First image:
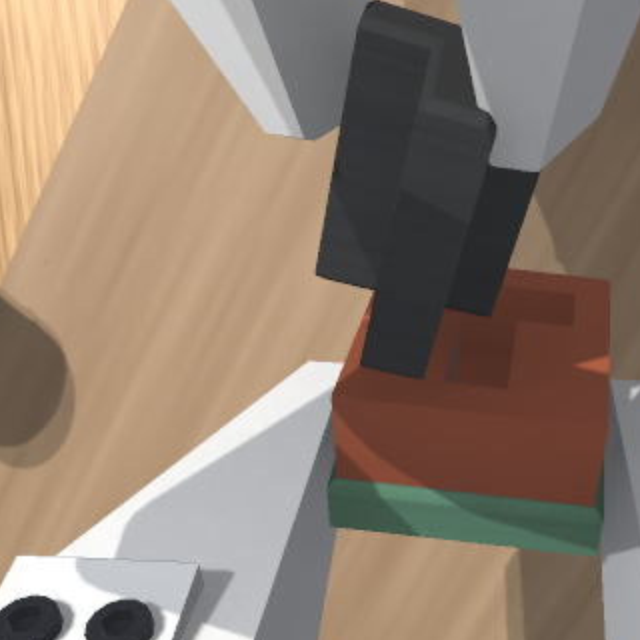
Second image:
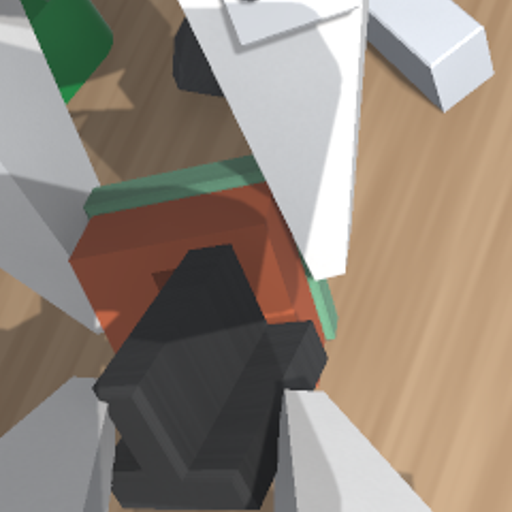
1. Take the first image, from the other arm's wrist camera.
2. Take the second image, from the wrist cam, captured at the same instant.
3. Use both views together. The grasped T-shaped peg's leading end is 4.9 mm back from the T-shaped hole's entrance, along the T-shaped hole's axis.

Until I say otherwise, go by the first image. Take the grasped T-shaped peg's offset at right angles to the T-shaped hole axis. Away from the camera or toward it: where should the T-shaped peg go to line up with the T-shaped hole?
Away from it
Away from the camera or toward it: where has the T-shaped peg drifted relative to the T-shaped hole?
Toward it
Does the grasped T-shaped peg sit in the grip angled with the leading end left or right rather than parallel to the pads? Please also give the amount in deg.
20 degrees left
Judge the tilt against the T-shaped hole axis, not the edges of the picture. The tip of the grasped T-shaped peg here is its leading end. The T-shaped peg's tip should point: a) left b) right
b
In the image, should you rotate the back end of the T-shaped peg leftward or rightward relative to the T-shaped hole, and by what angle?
Leftward, 12°
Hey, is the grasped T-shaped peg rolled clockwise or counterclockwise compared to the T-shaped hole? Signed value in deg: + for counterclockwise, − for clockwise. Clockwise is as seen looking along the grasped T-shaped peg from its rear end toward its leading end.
5
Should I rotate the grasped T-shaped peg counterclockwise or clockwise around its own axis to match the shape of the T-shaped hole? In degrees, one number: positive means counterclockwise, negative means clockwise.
-5
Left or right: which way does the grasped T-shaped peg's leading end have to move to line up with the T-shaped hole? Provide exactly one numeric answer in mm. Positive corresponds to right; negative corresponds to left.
11.6
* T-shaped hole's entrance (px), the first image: [486, 331]
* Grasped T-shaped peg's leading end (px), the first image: [399, 319]
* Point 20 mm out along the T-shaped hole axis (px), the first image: [494, 202]
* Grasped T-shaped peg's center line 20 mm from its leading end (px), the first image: [434, 187]
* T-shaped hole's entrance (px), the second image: [198, 326]
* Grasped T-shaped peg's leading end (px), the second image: [241, 303]
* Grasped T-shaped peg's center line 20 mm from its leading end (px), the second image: [193, 384]
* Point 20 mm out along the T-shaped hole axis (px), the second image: [174, 402]
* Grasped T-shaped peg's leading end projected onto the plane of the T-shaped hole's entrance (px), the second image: [245, 286]
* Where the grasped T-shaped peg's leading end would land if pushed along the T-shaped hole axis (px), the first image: [400, 349]
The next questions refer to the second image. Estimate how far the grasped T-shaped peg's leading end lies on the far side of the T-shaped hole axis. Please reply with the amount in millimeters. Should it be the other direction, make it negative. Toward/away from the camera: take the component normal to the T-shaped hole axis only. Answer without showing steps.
-11.2
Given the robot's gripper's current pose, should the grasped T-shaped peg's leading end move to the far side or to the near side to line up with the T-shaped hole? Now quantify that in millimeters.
11.2 mm to the far side
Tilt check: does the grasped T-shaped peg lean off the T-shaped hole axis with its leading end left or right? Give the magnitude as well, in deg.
11 degrees right
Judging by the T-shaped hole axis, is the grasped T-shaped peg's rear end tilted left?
Yes
